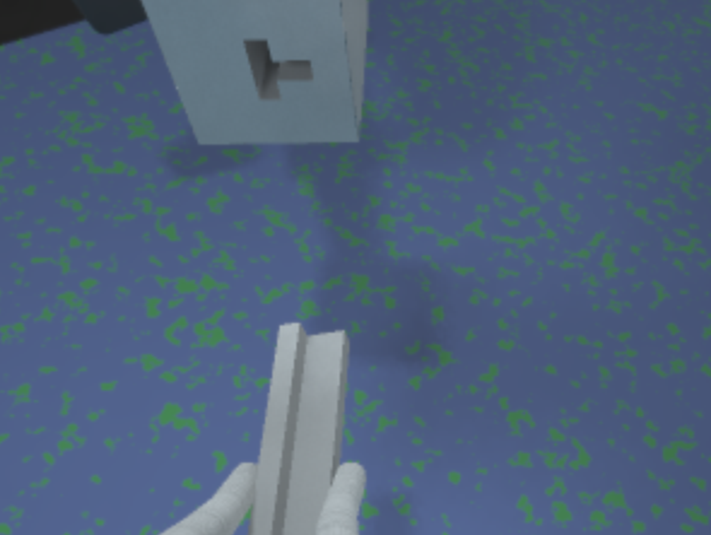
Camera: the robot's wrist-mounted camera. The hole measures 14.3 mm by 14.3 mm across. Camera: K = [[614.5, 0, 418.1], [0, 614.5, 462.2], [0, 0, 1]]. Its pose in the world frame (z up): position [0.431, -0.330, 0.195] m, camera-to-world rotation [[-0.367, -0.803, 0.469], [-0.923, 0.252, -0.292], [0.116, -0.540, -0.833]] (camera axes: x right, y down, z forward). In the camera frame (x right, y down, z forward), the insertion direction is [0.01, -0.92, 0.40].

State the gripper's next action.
Swing the held piece's tail end 5° away from the viewer, pivoting on its tip. Twist it 12° clockwise, as seen from its tail end. Move the held piece 15.5 mm to the left and 21.4 mm toward the viewer. Then slide it straight in.
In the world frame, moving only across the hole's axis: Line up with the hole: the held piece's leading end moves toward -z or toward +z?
+z
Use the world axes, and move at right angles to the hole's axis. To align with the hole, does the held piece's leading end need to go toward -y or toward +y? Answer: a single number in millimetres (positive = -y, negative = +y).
-12.8
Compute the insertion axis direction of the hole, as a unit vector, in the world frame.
[0.92, -0.36, 0.16]
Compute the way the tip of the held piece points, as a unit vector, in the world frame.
[0.93, -0.37, 0.06]
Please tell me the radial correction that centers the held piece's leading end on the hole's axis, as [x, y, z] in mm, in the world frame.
[0.9, 12.8, 23.1]
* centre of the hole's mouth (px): [281, 70]
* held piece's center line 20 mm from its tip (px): [311, 409]
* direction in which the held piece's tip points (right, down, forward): [0.01, -0.87, 0.49]
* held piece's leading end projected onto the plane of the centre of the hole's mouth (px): [335, 160]
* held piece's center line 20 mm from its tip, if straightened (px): [312, 413]
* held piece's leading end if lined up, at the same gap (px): [253, 264]
